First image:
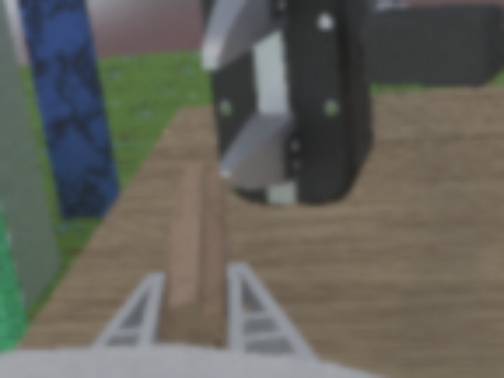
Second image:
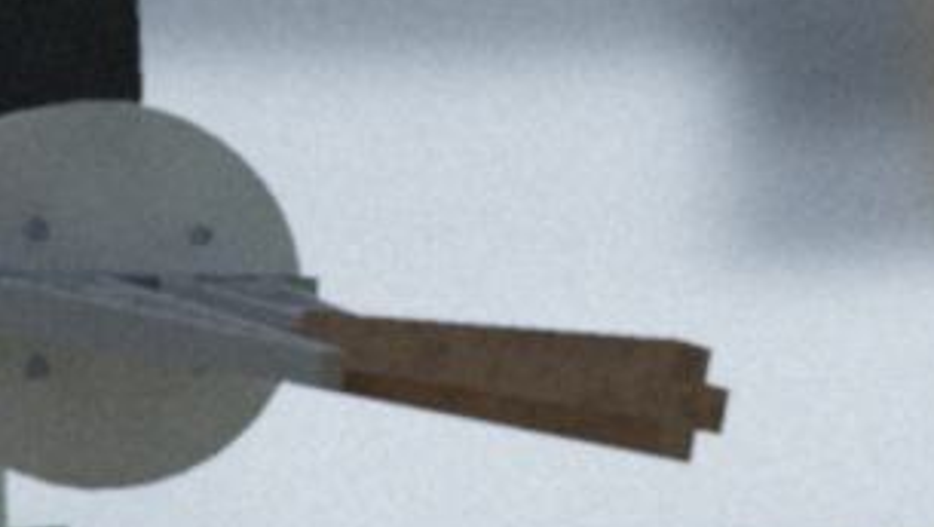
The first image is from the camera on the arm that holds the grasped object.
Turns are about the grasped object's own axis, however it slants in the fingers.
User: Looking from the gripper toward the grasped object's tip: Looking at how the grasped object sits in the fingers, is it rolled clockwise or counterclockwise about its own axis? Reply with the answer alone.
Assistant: counterclockwise

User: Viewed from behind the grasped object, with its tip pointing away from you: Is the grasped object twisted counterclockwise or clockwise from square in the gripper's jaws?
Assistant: counterclockwise
